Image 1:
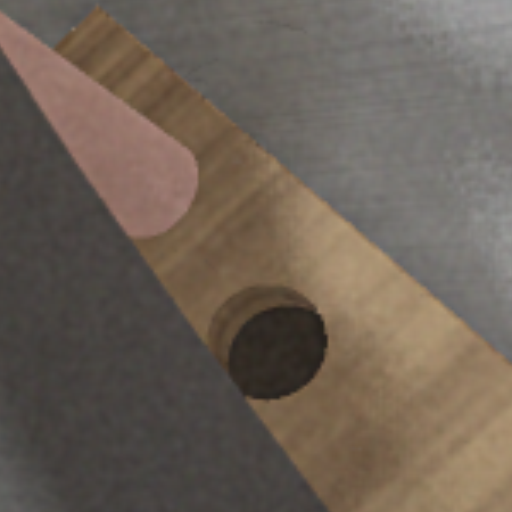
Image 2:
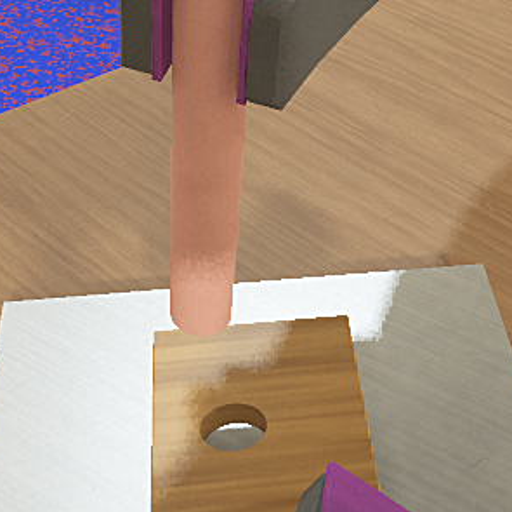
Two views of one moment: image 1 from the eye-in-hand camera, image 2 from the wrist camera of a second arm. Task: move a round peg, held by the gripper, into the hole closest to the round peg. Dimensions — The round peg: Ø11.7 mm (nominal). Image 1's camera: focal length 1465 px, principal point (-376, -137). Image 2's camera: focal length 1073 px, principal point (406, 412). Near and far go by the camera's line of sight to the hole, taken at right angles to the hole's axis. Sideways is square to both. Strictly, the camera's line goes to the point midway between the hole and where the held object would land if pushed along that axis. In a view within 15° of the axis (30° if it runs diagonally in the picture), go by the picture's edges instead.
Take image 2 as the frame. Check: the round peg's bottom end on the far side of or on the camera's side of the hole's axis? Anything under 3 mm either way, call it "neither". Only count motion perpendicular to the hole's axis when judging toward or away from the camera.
neither
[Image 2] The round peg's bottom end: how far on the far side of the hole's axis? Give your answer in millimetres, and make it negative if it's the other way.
-1.6
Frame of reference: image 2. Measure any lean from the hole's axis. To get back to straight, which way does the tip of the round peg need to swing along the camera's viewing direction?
Toward the camera
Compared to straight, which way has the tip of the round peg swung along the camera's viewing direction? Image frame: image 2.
Away from the camera
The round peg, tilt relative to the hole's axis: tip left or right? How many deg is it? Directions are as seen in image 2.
7 deg left
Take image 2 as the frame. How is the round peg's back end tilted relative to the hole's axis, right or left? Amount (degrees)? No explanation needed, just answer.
7 deg right
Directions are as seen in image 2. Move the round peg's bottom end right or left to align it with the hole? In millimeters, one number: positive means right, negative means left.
3.3
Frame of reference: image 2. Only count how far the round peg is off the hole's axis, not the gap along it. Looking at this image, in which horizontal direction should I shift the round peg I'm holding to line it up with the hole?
To the right.
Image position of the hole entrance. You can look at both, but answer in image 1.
(265, 340)
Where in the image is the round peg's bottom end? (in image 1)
(152, 188)
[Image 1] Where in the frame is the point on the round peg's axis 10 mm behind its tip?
(93, 146)
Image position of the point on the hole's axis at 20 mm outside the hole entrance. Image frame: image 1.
(193, 269)
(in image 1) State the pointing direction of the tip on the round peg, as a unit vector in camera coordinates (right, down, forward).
[0.77, 0.53, 0.36]
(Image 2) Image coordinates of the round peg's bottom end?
(201, 313)
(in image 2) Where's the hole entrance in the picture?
(233, 426)
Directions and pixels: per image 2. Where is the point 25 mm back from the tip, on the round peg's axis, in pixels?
(205, 216)
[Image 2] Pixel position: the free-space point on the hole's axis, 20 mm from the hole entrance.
(224, 357)
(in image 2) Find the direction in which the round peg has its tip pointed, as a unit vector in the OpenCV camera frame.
[-0.18, 0.60, 0.78]
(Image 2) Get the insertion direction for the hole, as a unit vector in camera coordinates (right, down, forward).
[-0.02, 0.71, 0.70]
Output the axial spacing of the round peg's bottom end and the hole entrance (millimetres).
33.2
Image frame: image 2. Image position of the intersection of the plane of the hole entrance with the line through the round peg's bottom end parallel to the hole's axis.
(218, 433)
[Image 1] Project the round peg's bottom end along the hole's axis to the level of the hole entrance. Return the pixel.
(274, 313)
